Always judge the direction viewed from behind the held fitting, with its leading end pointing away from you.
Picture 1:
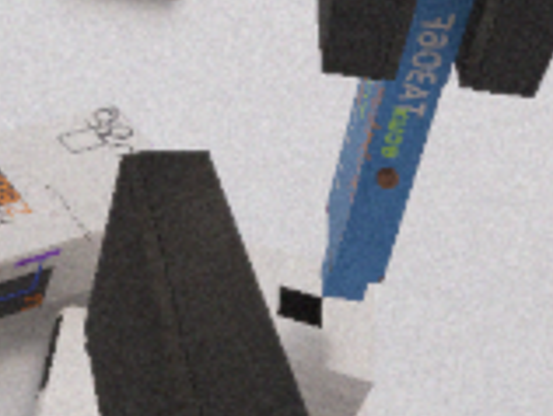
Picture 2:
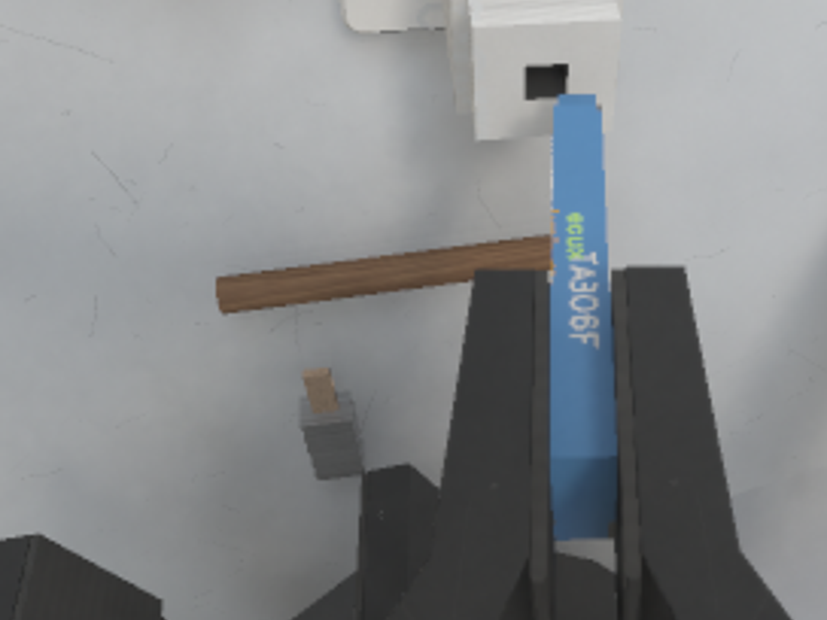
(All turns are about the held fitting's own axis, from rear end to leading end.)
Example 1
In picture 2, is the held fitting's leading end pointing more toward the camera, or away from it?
away
